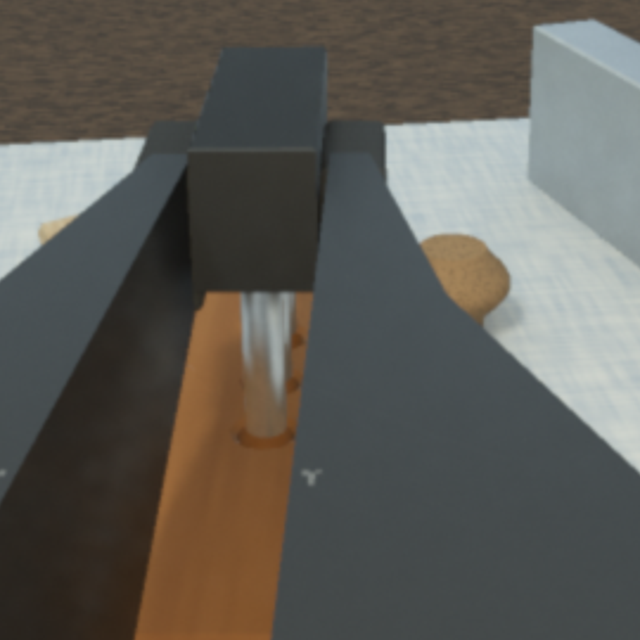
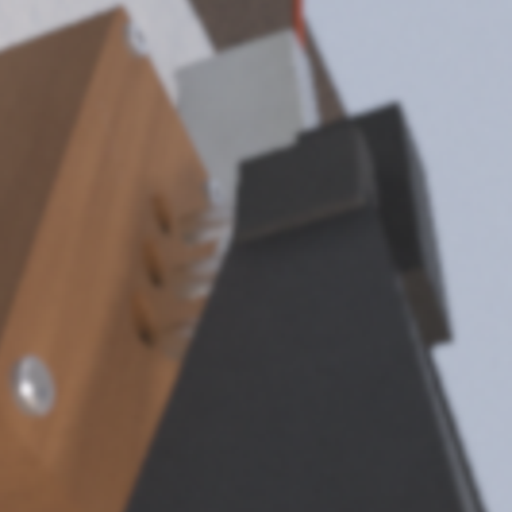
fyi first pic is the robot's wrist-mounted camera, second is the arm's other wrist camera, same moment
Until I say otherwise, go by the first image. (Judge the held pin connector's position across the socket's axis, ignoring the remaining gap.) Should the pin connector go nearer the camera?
No

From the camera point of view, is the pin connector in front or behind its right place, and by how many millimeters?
In front, 5.5 mm
